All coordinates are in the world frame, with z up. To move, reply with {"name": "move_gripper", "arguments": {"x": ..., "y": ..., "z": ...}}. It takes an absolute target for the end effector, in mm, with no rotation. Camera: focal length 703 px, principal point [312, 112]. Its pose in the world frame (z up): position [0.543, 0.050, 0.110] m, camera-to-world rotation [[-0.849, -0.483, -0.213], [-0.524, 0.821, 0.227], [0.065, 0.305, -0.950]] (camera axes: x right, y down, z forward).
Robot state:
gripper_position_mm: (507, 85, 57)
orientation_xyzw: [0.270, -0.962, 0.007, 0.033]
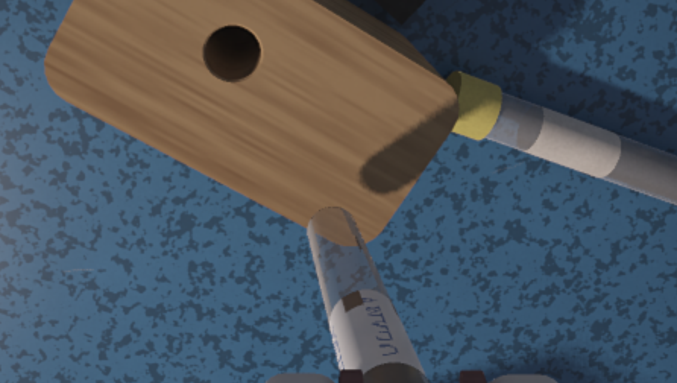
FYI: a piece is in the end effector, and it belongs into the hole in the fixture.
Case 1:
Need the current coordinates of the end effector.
(507, 85, 57)
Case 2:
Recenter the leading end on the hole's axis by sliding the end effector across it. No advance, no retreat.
{"name": "move_gripper", "arguments": {"x": 536, "y": 69, "z": 57}}
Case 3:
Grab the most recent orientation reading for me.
[0.270, -0.962, 0.007, 0.033]
